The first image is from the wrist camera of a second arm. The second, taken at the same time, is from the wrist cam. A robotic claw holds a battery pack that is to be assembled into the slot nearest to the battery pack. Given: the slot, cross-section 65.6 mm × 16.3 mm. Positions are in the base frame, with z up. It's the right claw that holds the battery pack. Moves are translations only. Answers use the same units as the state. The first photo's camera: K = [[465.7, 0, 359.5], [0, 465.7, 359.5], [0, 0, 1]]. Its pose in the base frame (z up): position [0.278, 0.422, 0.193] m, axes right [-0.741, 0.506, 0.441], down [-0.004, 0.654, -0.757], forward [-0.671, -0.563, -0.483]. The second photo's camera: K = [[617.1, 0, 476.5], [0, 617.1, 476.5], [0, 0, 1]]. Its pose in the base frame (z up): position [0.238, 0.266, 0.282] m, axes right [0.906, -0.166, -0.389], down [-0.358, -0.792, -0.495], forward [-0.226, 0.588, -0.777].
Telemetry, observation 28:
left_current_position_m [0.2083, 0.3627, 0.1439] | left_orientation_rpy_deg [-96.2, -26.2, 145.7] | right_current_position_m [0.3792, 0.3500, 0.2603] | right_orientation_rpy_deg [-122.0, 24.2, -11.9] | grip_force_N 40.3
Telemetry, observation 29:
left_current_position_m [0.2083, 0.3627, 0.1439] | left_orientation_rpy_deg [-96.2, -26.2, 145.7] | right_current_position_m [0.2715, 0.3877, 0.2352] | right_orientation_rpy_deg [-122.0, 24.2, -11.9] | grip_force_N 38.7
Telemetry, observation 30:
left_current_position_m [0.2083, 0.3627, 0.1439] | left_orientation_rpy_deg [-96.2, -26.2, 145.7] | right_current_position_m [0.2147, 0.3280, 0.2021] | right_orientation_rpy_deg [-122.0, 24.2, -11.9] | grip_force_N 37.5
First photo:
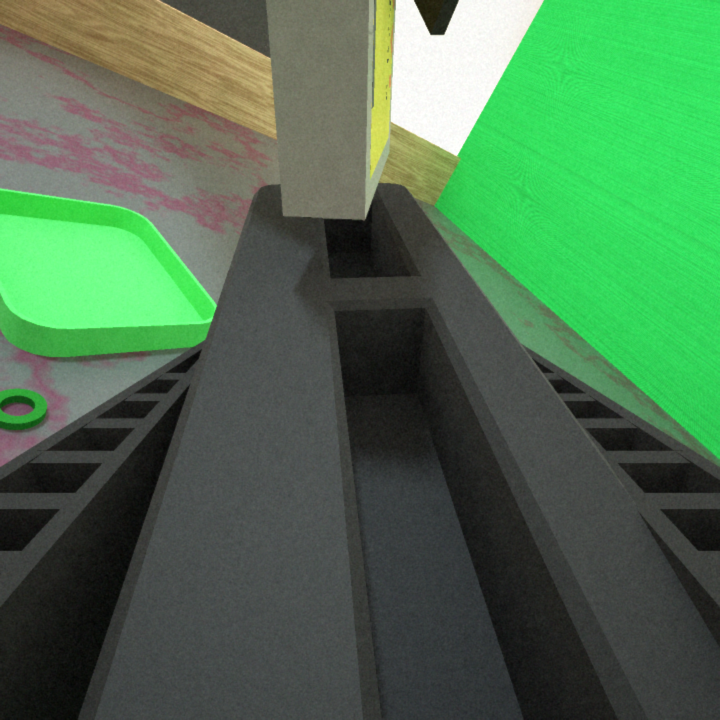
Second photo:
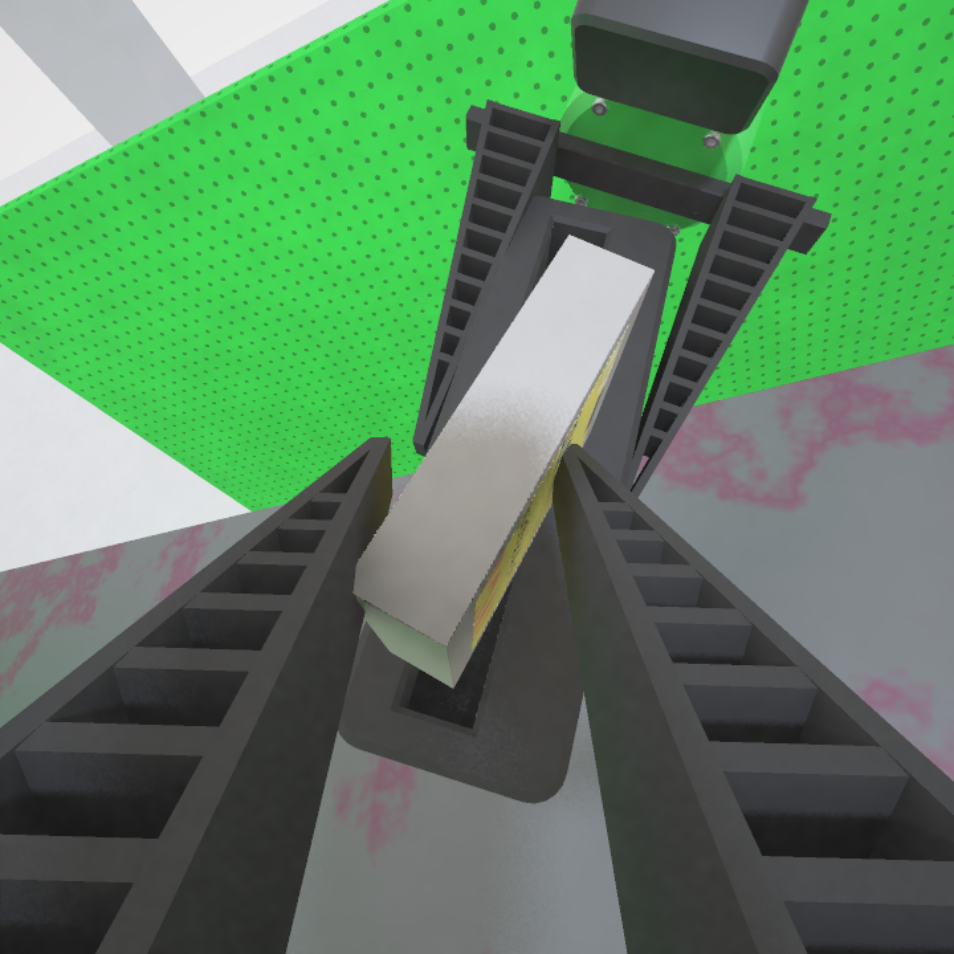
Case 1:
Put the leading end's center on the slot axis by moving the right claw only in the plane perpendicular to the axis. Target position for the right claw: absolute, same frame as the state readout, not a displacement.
[0.2102, 0.3243, 0.2030]
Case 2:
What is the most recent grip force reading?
37.5 N
